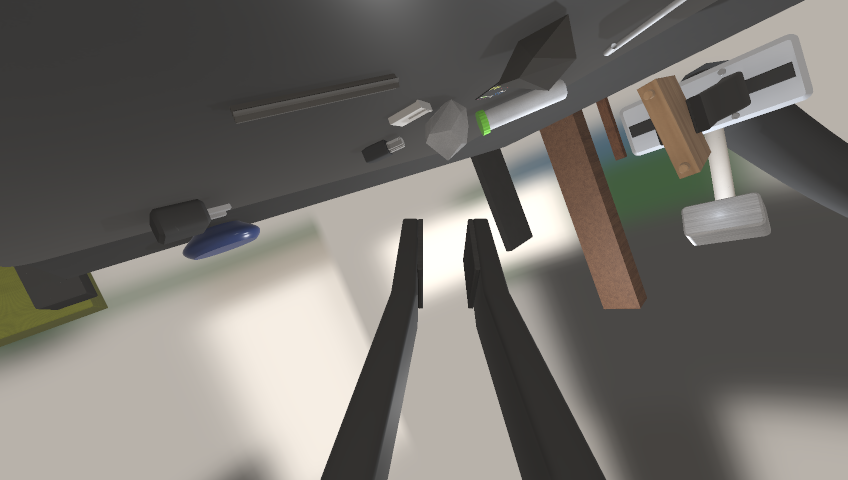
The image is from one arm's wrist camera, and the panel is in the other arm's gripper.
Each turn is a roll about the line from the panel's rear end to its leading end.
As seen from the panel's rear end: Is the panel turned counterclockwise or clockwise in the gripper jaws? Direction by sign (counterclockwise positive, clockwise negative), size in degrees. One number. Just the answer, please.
-6
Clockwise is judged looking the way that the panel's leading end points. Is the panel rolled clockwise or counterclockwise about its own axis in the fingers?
Clockwise
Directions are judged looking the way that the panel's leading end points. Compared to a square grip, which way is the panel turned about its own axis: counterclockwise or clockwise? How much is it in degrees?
Clockwise, 6°
